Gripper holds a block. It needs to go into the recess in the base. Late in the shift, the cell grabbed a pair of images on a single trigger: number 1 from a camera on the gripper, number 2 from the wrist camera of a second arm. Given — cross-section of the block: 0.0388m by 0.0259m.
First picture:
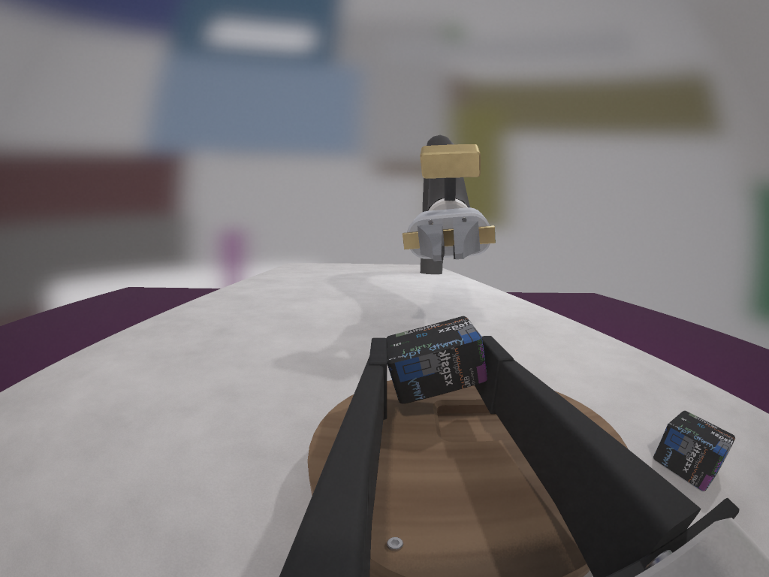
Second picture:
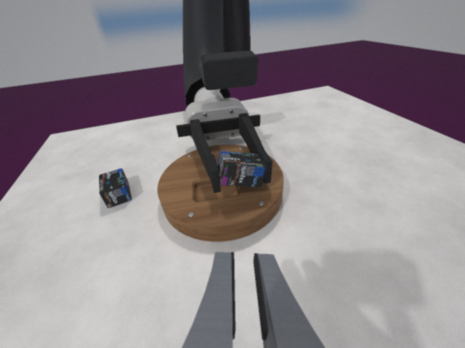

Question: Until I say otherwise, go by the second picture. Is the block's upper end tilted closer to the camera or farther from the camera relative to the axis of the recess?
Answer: farther
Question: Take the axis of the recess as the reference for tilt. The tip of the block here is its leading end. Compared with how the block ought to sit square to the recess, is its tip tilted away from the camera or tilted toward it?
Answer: Toward it
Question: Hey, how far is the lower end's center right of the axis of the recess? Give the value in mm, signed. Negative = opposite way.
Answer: 22.7
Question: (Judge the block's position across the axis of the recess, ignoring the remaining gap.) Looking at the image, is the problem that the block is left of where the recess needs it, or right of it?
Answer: It's right of it.
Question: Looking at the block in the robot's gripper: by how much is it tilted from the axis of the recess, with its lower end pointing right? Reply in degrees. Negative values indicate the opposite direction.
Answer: -16
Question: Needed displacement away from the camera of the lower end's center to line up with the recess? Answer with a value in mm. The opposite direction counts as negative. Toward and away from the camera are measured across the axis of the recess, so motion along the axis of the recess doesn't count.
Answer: 8.6
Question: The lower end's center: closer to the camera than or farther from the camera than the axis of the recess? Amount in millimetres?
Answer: closer, 8.6 mm
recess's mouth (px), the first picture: [486, 418]
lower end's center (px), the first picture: [439, 378]
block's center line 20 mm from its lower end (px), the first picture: [430, 340]
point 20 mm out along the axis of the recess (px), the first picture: [493, 378]
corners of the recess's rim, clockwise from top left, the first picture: [436, 401], [520, 399], [542, 433], [442, 439]
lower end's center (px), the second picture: [238, 179]
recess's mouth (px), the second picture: [215, 187]
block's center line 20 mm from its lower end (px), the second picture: [243, 160]
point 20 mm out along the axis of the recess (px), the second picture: [213, 171]
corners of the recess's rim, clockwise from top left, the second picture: [193, 181], [234, 175], [239, 194], [194, 201]
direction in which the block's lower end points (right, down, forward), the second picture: [-0.20, 0.86, 0.47]
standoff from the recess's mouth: 14.9 mm
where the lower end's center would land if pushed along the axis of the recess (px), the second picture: [239, 190]
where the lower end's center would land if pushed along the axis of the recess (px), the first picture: [436, 406]
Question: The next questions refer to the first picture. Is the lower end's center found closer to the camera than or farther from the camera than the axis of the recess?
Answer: farther
